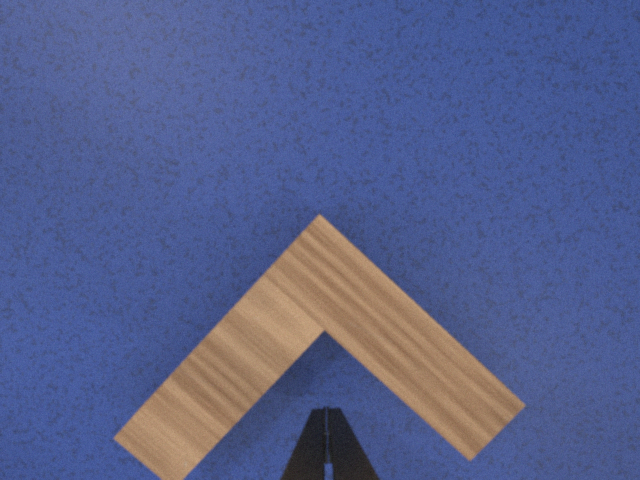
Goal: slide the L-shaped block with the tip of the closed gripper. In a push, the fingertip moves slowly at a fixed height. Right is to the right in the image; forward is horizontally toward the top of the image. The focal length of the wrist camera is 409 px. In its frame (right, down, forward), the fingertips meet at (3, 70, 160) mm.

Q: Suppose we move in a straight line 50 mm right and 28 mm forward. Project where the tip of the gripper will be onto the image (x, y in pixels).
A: (455, 349)

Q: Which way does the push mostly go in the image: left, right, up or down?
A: right

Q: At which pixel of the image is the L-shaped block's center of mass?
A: (316, 349)

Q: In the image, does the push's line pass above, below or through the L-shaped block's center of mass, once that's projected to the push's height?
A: Below it

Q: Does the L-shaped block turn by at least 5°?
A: Yes.
